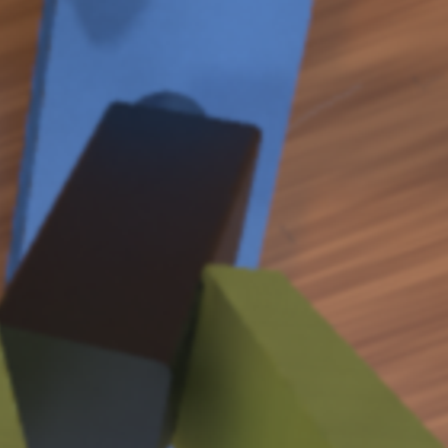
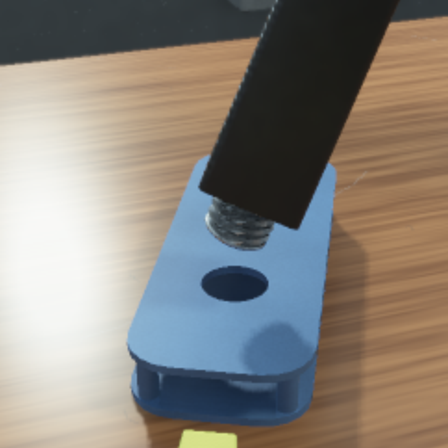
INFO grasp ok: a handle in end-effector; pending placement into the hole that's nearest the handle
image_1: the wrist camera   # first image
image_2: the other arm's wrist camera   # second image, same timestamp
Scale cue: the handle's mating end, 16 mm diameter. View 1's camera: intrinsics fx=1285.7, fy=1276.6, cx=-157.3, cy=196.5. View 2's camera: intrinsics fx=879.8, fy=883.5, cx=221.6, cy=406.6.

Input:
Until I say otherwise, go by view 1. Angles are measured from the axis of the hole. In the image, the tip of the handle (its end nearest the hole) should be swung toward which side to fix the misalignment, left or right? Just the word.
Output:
left
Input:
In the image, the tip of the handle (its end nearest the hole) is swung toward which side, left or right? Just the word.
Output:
right
